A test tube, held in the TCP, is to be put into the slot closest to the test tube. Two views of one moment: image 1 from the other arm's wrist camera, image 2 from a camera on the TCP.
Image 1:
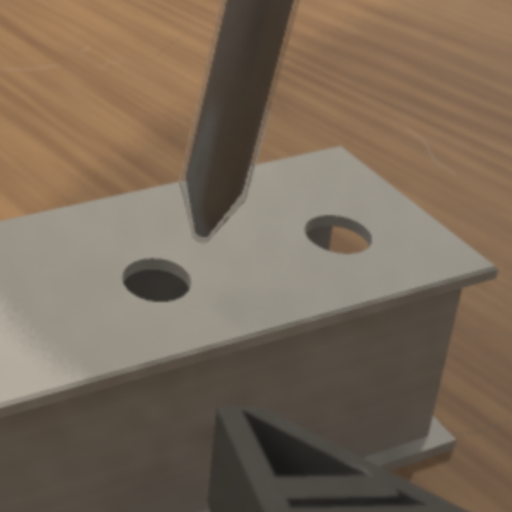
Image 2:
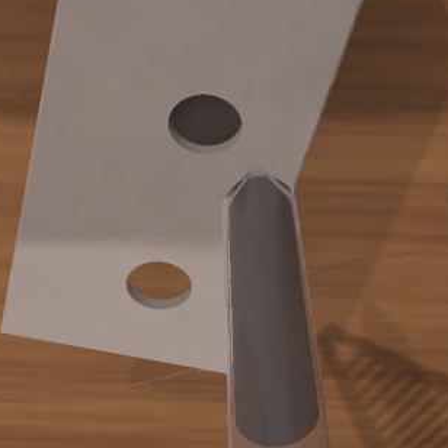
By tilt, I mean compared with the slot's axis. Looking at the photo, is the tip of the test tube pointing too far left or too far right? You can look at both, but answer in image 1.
It's pointing too far left.
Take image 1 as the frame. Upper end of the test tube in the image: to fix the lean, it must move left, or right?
left
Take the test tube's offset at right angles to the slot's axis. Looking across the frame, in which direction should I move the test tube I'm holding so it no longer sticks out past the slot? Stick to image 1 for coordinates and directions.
To the left.
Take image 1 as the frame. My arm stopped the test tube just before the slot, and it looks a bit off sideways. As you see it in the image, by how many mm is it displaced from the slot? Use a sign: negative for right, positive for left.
-5.3 mm
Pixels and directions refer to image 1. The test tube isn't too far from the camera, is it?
No, it isn't.
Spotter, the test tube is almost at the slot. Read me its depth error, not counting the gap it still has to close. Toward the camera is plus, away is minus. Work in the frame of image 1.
+4.5 mm
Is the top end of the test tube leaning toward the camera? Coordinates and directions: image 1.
No
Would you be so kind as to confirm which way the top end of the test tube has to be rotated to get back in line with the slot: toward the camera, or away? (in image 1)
Toward
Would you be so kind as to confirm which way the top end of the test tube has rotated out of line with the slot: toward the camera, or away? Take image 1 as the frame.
Away
